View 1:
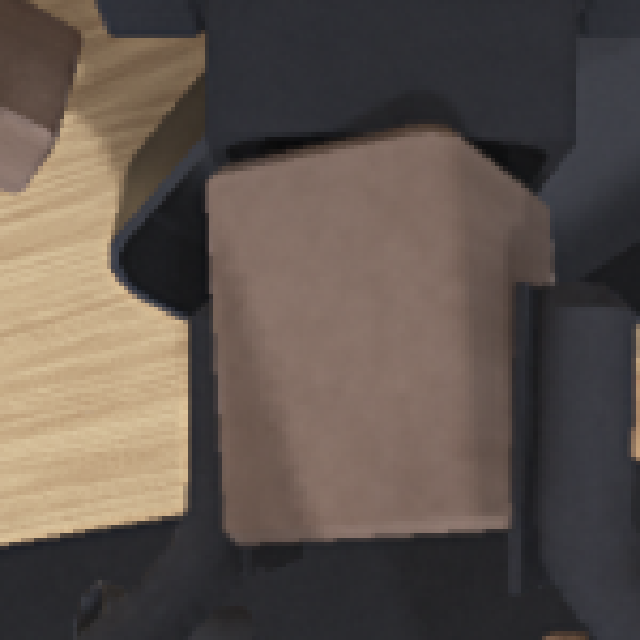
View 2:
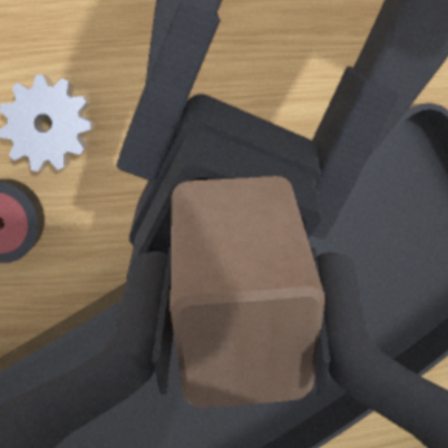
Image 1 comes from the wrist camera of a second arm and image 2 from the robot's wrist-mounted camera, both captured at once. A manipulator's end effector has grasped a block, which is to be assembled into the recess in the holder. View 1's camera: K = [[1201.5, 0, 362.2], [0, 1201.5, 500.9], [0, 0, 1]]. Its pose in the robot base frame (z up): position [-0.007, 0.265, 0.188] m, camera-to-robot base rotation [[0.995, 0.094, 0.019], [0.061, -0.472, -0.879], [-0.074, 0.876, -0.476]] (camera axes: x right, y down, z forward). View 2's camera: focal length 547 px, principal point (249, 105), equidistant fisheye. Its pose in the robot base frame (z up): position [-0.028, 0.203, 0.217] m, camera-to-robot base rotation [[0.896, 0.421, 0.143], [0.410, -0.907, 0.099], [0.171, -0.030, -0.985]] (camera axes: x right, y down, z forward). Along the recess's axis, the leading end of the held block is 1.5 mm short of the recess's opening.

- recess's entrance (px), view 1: (382, 185)
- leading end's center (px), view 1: (388, 187)
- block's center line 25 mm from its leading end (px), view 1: (405, 486)
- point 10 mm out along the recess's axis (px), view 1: (380, 299)
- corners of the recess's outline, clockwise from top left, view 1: (219, 135), (560, 142), (502, 221), (250, 216)
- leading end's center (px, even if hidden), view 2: (233, 236)
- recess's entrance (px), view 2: (218, 252)
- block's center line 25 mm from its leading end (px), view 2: (246, 339)
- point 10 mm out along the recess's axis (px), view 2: (216, 289)
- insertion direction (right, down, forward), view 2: [-0.01, -0.47, 0.88]
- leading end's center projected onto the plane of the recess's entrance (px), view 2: (233, 231)
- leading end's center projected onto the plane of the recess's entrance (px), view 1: (388, 169)
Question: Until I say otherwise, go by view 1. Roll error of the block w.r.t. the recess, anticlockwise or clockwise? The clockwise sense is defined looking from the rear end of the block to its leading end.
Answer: anticlockwise
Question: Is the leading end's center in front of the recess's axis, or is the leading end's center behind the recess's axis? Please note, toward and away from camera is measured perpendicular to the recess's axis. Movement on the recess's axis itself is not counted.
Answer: in front
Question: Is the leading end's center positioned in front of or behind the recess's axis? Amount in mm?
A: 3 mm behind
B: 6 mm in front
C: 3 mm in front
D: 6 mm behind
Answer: B
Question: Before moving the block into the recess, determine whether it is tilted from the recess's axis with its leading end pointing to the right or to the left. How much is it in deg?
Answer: left, 4°
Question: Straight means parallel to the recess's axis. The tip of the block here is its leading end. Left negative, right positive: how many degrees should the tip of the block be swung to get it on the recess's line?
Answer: 4°
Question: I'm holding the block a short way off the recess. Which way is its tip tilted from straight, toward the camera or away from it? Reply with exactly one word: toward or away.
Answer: away
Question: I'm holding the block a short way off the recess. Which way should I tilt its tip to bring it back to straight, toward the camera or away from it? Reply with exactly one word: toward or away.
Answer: toward
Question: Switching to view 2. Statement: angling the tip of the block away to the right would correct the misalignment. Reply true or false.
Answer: true
